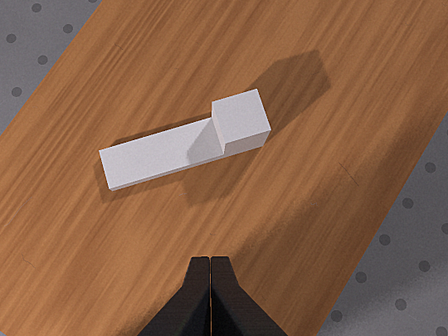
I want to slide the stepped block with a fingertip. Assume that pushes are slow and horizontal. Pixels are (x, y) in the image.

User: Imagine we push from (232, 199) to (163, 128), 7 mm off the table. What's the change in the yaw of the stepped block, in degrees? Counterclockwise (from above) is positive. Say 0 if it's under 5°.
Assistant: -40
